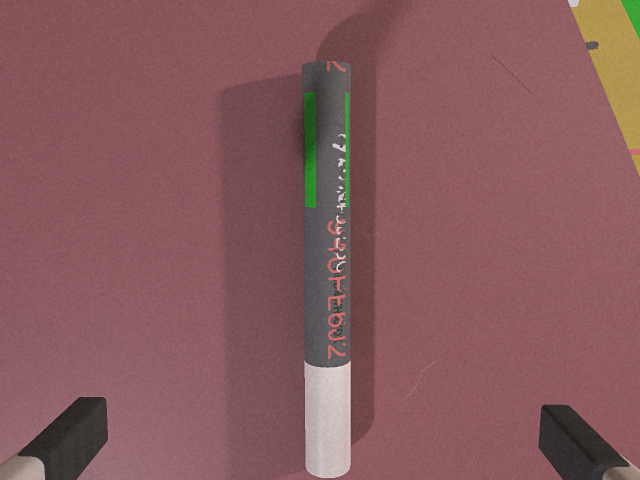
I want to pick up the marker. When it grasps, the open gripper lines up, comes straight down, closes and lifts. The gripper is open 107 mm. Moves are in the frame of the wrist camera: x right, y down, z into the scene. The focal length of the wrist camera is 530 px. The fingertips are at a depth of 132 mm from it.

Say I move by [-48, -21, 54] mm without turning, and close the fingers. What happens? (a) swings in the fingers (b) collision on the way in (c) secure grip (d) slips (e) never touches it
b
